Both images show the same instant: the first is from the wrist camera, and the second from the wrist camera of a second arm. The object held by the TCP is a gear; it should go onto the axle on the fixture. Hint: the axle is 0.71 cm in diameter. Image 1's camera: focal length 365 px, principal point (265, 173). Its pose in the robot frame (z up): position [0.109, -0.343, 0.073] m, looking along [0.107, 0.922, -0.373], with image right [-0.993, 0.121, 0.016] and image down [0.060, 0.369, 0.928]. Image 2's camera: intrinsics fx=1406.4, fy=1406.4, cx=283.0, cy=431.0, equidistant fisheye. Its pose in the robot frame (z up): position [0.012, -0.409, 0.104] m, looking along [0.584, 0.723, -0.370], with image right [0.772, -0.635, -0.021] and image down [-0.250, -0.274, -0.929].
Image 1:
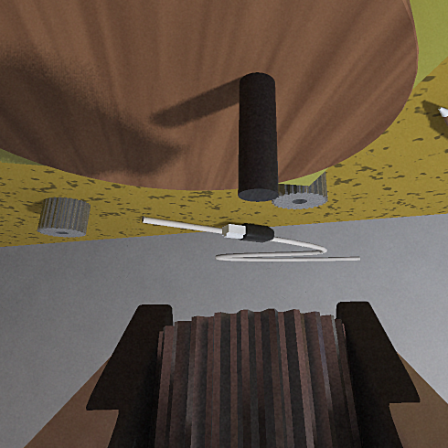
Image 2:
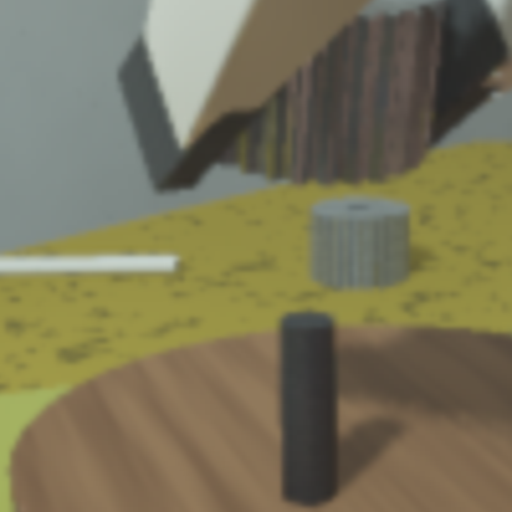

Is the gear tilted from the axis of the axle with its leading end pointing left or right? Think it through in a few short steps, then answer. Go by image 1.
Leading end at (252, 332)
10 mm back along its center line: (255, 411)
If it were straight, that would be at (252, 409)
The difference has a component of 2.6 px right
At about 7.18 px/mm, that's 2.6 / 7.18 = 0.4 mm
Its tail end leans asin(0.4 / 10) = 2° that way, so its leading end points left
So: left
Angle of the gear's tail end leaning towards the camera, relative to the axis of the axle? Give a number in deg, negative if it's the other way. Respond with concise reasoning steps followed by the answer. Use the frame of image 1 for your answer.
If it were straight, the gear would be seen about 92° from end-on
It's seen about 79° from end-on
Its tail end leans 92 - 79 = 13° towards the camera, so its leading end points away from the camera
So: 13
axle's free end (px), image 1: (258, 195)
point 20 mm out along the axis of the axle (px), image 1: (259, 318)
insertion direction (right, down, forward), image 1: [-0.02, -0.93, 0.37]
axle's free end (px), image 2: (307, 319)
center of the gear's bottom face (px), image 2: (311, 140)
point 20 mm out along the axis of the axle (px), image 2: (304, 158)
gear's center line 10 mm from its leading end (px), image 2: (317, 61)
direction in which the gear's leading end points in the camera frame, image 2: [-0.06, 0.83, 0.55]
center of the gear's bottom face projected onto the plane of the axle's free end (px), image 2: (314, 318)
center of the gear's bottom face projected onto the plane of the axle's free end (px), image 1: (252, 195)
